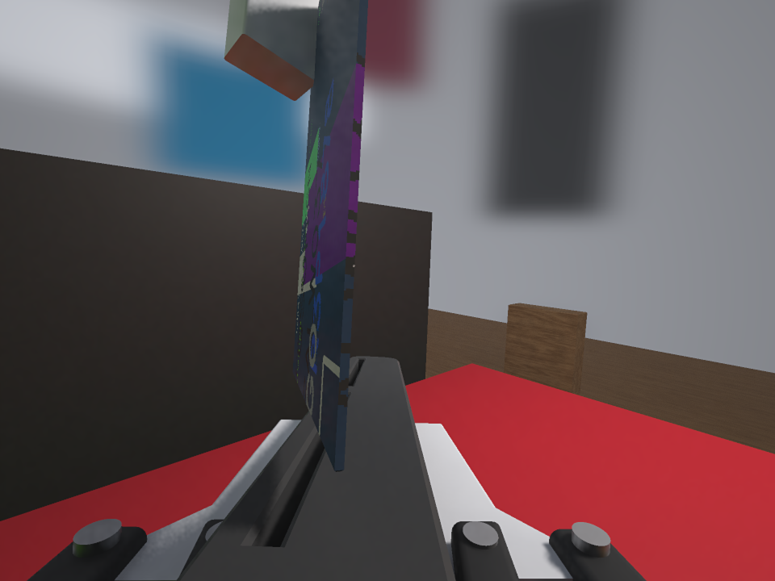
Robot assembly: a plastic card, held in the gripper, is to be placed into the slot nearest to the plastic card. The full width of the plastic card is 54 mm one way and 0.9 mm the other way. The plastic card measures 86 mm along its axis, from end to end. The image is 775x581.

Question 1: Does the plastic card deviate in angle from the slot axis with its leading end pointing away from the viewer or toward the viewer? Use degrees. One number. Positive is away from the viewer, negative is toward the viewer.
0

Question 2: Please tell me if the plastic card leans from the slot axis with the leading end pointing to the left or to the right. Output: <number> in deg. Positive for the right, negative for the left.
0

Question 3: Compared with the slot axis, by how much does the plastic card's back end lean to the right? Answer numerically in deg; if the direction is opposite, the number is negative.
0

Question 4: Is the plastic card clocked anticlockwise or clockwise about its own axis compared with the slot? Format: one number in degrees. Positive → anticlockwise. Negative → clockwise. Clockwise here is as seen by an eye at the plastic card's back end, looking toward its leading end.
19
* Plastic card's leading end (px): x=307, y=400
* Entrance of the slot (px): x=323, y=431
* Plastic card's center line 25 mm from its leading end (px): x=316, y=249
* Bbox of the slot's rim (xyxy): [250, 392, 348, 542]
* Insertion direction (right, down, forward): [-0.05, 1.00, -0.07]
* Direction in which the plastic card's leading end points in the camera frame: [-0.04, 1.00, -0.07]
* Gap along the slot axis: 4.7 mm
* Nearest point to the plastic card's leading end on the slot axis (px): x=325, y=401
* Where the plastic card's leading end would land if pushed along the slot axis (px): x=305, y=430
